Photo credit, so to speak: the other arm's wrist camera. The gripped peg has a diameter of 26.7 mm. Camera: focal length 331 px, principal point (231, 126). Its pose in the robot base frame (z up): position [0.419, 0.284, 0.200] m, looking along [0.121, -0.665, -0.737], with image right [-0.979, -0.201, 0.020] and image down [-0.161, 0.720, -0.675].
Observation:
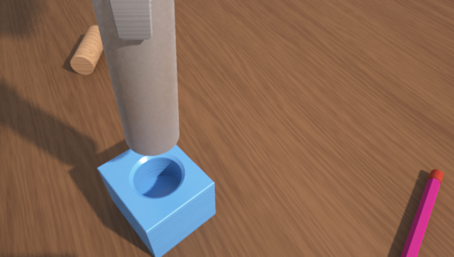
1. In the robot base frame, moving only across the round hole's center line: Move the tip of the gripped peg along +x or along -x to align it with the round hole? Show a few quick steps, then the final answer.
Move right ≈ -2.6 mm, along [-0.86, -0.52, 0.00]
Move to the far side ≈ 0.4 mm, along [0.52, -0.86, 0.00]
x: -2.6 × -0.86 + 0.4 × 0.52 = 2.4 mm
=> +x
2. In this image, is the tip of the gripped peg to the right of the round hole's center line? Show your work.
Tip at (153, 136), round hole at (157, 174)
Gap along the axis ≈ 33.2 mm
Pushed straight in, it lands at (161, 174)
Its miss has a component of 4.7 px right
Scale that way ≈ 1.76 px/mm
Offset = 4.7 / 1.76 = 2.7 mm
=> Yes
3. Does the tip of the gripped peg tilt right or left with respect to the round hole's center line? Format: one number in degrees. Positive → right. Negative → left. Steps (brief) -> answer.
Tip at (153, 136)
50 mm back along its center line: (142, 58)
If it were straight, that would be at (133, 55)
The difference has a component of 7.5 px right
At about 2.58 px/mm, that's 7.5 / 2.58 = 2.9 mm
Its top leans asin(2.9 / 50) = 3° that way, so its tip points left
=> -3
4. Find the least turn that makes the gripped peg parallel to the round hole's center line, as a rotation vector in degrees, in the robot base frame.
[1, 5, 0]
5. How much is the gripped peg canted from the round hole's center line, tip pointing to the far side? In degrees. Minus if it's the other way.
4
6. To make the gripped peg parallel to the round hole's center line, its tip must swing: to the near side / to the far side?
Near side
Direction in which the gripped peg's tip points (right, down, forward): [-0.10, 0.64, 0.76]
